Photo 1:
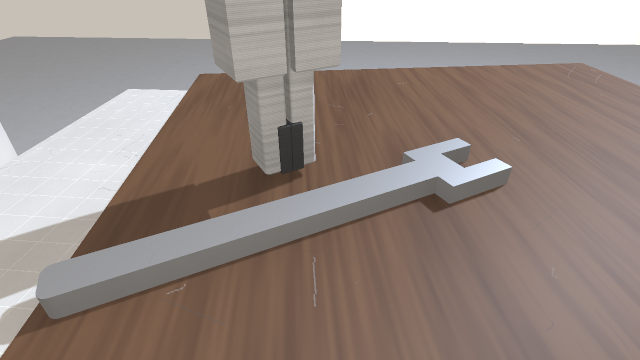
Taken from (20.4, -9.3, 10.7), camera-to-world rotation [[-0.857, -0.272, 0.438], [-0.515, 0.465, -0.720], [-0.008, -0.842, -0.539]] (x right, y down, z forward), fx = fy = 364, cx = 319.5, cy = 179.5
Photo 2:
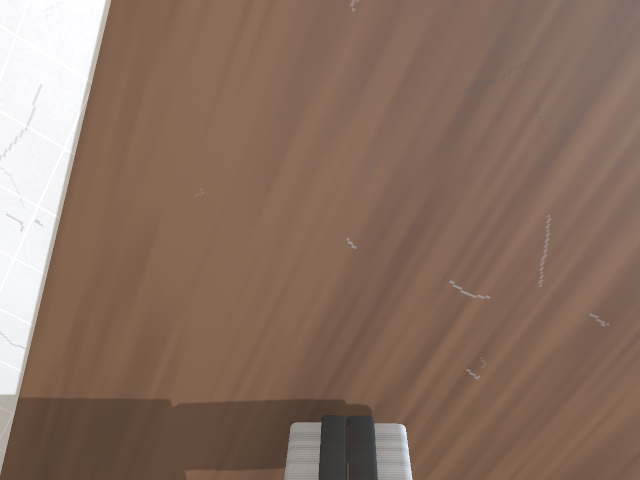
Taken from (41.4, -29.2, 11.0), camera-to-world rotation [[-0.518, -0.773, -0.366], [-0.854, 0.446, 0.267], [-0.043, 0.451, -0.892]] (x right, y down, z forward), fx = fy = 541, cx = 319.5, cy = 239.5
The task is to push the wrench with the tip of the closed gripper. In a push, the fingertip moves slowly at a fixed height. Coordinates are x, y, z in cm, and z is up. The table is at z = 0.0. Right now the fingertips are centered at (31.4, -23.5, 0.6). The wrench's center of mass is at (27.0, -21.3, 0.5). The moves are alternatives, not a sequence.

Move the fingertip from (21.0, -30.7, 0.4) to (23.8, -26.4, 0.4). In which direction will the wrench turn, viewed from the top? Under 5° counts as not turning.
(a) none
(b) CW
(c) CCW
a

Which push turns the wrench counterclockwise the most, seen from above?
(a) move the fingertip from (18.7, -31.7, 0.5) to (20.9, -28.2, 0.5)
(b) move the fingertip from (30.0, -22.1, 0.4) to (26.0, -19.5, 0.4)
(b)

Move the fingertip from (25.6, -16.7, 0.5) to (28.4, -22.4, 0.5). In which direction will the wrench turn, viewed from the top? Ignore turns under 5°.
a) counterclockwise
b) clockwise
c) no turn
b

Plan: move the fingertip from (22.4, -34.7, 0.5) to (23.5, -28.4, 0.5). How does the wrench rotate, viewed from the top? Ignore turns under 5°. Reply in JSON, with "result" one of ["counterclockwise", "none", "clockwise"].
{"result": "none"}

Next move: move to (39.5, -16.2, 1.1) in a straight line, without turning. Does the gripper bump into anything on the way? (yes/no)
no

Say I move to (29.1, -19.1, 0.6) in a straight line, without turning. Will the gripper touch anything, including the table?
Yes
